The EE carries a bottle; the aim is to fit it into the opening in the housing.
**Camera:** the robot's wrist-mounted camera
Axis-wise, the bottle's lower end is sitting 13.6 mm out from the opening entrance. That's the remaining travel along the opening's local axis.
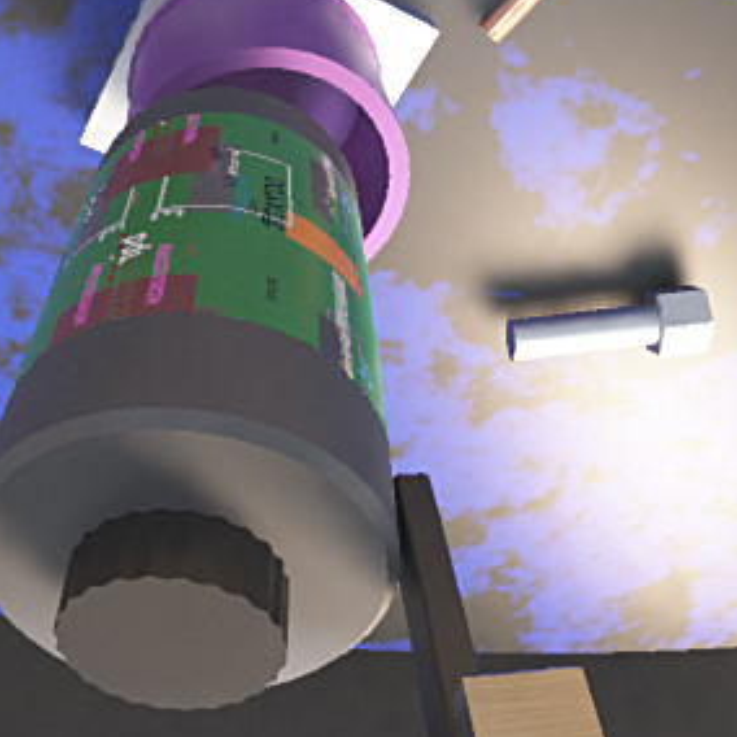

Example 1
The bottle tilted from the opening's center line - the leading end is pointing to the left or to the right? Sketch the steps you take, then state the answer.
Leading end at [224, 207]
50 mm back along its center line: [210, 325]
If it were straight, that would be at [226, 339]
The difference has a component of 15.0 px to the left
At about 4.99 px/mm, that's 15.0 / 4.99 = 3.0 mm
Its back end leans asin(3.0 / 50) = 3° that way, so its leading end points to the right
So: right

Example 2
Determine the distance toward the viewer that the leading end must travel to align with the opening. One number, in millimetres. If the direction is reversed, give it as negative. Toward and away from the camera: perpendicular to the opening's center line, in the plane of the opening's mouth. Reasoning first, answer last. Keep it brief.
Leading end at [224, 207], opening at [264, 184]
Gap along the axis ≈ 13.6 mm
Pushed straight in, it lands at [224, 180]
Its miss has a component of 6.2 px toward the viewer
Scale that way ≈ 3.35 px/mm
Offset = 6.2 / 3.35 = 1.9 mm
So: -1.9

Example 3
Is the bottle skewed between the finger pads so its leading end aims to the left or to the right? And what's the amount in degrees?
5 degrees right

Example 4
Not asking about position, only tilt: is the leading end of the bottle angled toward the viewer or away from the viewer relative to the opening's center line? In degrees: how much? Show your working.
If it were straight, the bottle would be seen about 32° from end-on
It's seen about 28° from end-on
Its back end leans 32 - 28 = 4° toward the viewer, so its leading end points away from the viewer
So: 4 degrees away
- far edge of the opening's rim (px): [267, 286]
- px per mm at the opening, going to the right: 3.9
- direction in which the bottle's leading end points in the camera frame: [0.10, -0.53, 0.84]
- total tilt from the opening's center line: 5 degrees
